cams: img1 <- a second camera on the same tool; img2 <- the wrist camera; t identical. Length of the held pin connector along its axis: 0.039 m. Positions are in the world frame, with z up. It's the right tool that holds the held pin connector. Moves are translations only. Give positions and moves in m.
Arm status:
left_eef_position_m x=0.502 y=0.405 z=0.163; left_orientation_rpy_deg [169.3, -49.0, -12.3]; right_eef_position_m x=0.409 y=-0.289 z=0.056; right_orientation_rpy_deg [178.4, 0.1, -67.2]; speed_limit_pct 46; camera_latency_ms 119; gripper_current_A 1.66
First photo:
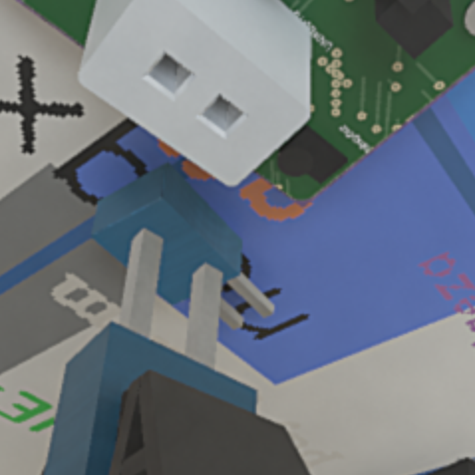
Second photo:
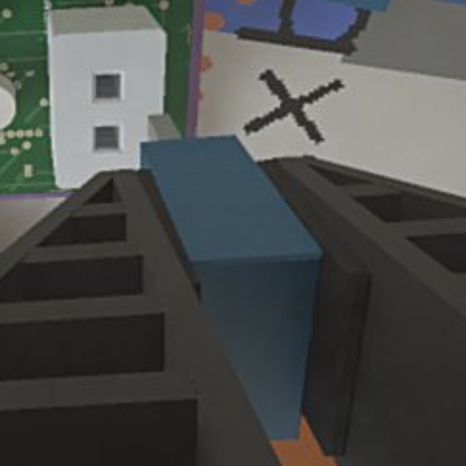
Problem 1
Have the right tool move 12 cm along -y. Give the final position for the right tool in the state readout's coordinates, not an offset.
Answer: x=0.409 y=-0.409 z=0.056
